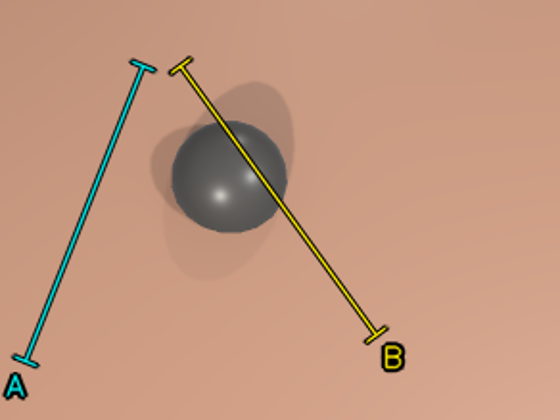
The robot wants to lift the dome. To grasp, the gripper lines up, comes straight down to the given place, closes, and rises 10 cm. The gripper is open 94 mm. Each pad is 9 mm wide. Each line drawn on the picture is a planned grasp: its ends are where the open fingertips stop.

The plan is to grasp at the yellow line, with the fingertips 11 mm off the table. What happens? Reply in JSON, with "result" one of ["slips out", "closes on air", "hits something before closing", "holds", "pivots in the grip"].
{"result": "slips out"}
